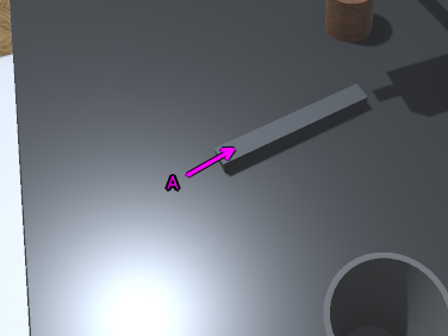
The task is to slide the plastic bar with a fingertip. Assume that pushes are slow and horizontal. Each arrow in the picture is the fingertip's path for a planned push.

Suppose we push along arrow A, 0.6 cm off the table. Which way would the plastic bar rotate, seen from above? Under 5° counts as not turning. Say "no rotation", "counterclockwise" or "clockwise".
no rotation
